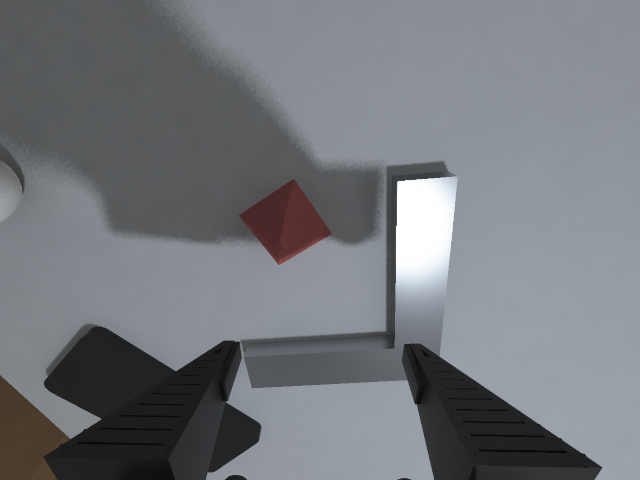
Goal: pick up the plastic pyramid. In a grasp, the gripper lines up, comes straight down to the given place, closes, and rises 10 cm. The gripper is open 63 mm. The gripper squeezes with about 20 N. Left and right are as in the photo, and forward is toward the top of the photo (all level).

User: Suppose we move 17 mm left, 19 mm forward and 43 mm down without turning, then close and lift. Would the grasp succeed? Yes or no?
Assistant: No

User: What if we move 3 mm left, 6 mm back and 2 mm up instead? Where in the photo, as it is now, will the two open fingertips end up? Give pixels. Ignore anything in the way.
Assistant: (233, 364) and (393, 367)

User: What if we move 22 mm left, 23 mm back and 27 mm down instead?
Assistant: (215, 343) and (340, 345)

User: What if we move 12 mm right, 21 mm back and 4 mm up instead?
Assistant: (274, 396) and (430, 399)

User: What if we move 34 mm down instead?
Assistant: (258, 298) and (386, 299)

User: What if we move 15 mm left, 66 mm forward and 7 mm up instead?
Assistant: (155, 189) and (381, 191)

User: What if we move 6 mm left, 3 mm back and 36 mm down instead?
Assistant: (249, 300) and (373, 302)

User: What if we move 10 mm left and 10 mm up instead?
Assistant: (207, 369) and (381, 371)
